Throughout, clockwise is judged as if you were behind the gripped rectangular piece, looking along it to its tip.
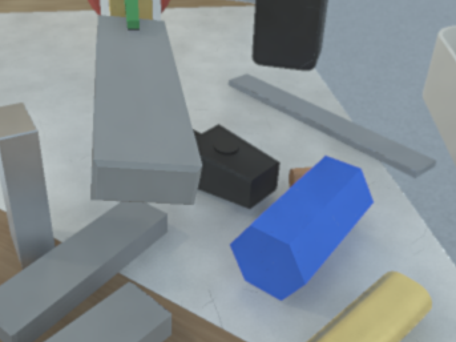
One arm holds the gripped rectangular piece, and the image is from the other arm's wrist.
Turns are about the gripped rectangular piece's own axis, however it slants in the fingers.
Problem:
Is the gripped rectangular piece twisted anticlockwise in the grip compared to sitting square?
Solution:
Yes
